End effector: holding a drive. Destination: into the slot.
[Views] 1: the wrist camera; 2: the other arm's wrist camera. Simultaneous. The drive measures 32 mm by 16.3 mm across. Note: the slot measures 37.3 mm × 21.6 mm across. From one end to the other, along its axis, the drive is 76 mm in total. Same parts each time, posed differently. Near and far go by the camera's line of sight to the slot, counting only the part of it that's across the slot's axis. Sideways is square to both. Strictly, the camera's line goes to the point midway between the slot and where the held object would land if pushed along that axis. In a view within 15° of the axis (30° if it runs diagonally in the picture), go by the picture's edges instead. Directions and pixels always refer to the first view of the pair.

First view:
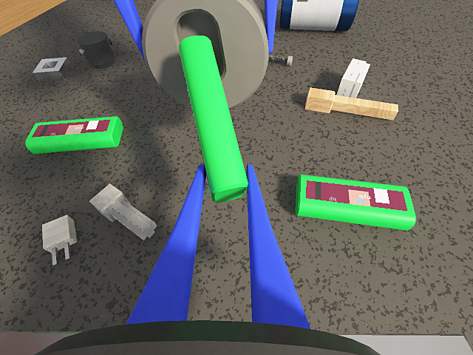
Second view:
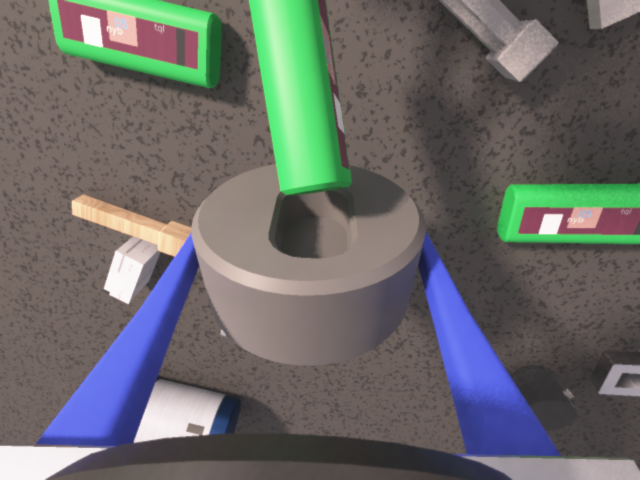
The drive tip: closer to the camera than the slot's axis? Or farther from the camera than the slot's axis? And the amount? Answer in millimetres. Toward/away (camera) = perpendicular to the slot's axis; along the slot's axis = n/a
Farther, 0.7 mm
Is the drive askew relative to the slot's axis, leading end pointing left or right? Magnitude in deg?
Left, 23.0°
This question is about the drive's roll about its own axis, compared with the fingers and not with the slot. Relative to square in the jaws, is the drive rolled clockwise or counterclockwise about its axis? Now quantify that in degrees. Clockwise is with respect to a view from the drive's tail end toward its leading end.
Clockwise, 3.7°
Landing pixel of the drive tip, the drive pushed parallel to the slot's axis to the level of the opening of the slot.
(198, 52)
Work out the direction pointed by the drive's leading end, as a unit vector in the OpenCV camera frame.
[-0.24, -0.94, 0.23]

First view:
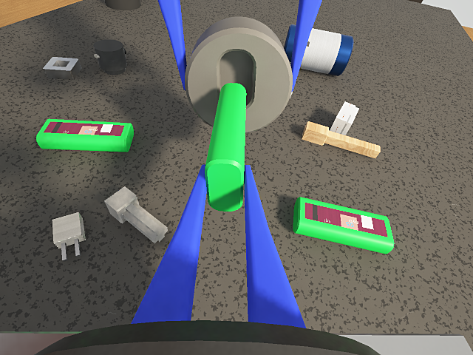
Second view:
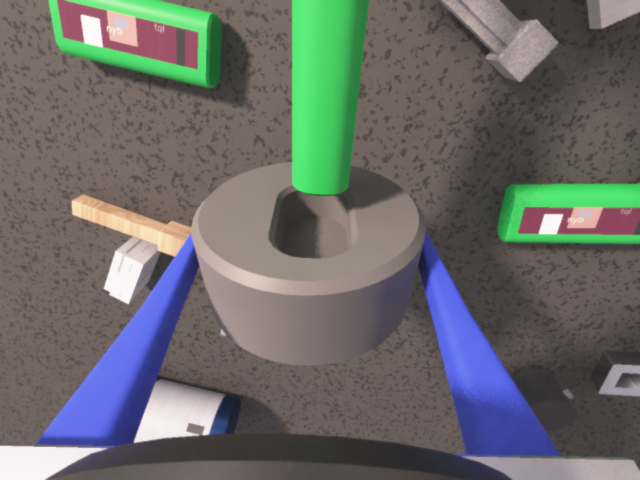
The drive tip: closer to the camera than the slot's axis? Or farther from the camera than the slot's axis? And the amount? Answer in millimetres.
Farther, 12.5 mm
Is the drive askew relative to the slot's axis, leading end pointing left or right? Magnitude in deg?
Right, 2.2°
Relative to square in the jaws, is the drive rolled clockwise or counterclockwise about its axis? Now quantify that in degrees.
0.0°
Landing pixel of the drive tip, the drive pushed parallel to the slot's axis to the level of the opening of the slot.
(233, 100)
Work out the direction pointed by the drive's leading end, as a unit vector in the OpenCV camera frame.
[0.04, -0.68, 0.73]

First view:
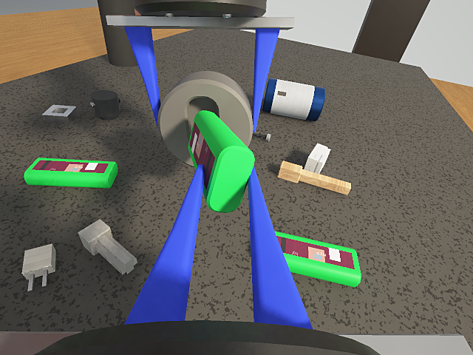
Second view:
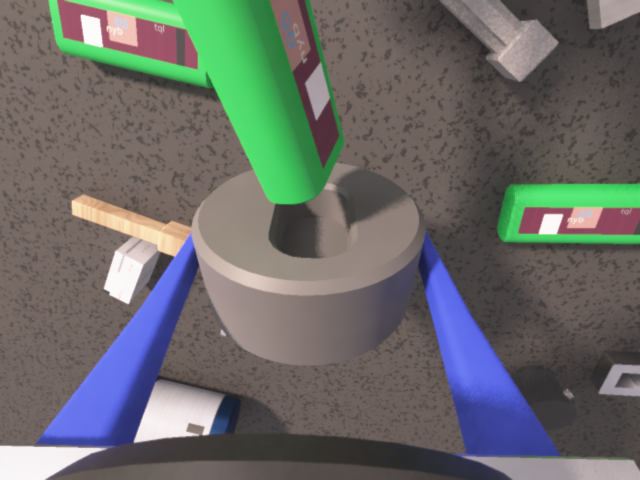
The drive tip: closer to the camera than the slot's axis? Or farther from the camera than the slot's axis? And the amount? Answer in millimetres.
Farther, 1.0 mm
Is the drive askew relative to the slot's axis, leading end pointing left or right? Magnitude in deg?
Left, 12.8°
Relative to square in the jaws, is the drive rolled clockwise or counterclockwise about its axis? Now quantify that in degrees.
Clockwise, 16.5°
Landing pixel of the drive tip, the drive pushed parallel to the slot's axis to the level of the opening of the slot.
(204, 126)
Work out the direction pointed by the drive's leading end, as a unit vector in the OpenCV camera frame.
[-0.27, -0.42, 0.86]

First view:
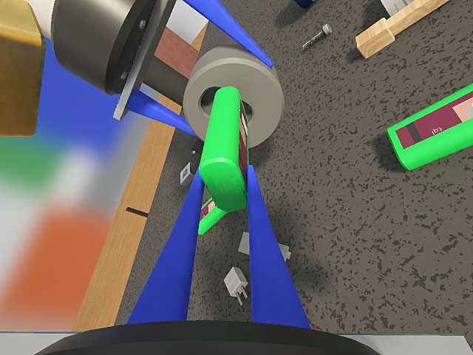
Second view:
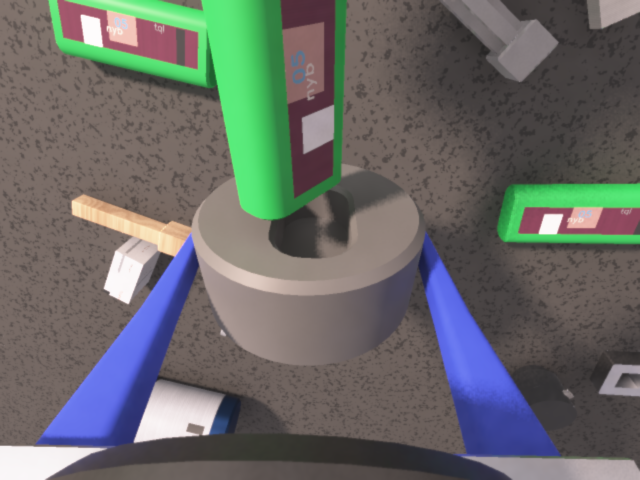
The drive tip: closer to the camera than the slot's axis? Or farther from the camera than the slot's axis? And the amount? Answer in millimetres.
Closer, 4.9 mm
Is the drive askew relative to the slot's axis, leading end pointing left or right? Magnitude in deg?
Right, 1.5°
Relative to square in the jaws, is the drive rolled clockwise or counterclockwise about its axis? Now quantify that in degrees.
Counterclockwise, 17.3°
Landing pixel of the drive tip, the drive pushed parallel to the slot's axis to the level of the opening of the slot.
(232, 104)
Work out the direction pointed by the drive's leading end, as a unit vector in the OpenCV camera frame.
[0.03, -0.66, 0.76]

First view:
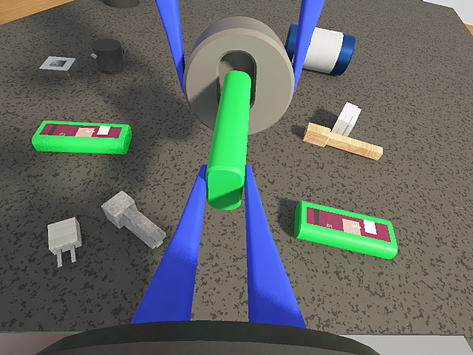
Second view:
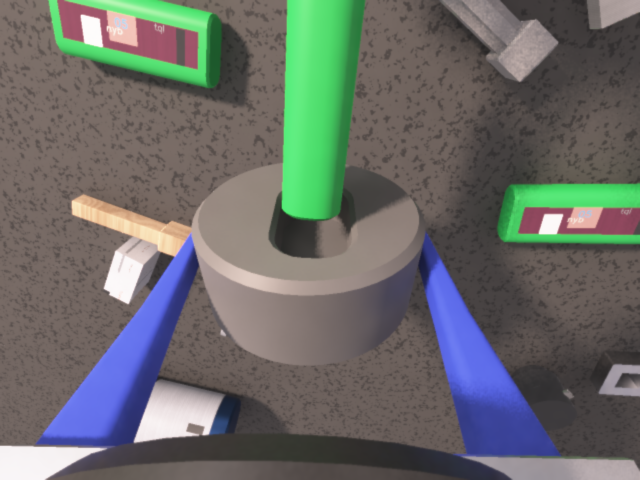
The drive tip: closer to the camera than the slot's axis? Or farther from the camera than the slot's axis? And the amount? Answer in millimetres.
Farther, 4.9 mm
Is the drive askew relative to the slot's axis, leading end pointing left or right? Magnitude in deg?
Right, 4.0°
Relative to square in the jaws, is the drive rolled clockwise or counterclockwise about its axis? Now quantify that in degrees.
Clockwise, 3.5°
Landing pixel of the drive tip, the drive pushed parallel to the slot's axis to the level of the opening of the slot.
(236, 92)
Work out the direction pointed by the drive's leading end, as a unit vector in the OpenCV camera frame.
[0.07, -0.77, 0.63]

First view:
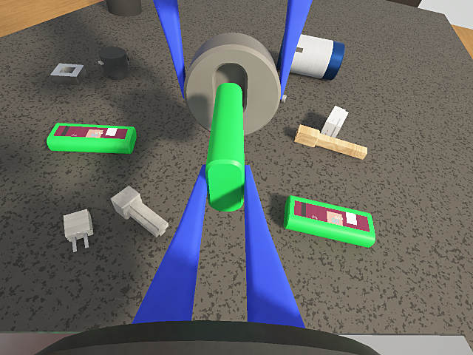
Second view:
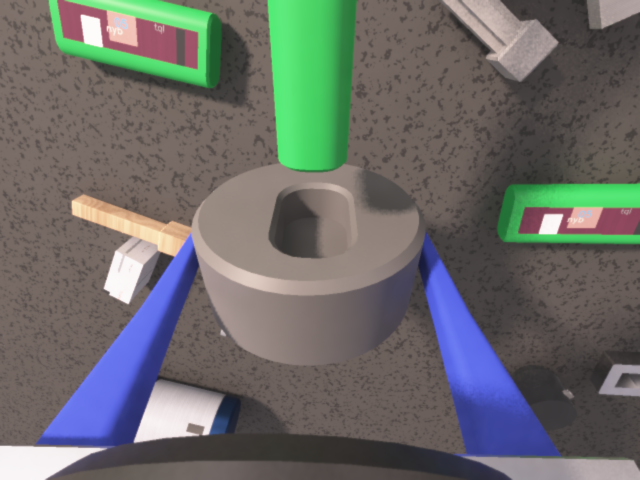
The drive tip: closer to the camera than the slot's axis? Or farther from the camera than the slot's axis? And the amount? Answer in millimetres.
0.0 mm
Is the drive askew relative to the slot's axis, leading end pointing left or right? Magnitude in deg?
0.0°
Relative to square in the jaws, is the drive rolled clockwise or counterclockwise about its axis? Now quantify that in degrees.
0.0°
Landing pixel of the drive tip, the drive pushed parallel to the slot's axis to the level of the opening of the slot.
(230, 92)
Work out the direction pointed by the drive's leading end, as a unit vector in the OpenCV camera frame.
[0.00, -0.68, 0.73]
